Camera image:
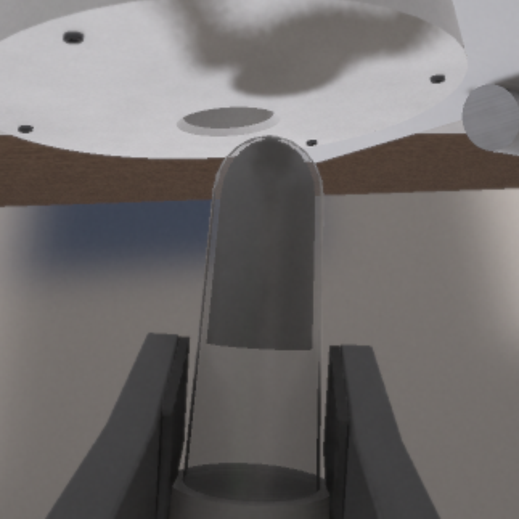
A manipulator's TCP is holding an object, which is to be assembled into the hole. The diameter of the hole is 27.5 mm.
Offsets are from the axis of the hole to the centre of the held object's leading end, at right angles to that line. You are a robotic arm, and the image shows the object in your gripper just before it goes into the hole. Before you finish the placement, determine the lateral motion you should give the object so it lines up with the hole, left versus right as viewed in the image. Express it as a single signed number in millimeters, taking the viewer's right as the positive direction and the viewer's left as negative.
-11.5 mm

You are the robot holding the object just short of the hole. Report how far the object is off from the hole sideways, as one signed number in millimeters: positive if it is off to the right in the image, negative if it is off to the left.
+11.5 mm

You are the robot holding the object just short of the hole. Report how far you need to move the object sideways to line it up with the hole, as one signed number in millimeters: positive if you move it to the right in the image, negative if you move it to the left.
-11.5 mm

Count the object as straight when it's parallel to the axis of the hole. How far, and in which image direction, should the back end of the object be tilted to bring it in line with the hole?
7° to the right

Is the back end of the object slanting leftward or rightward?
It slants leftward.

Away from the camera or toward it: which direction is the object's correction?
Away from the camera.

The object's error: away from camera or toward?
Toward the camera.
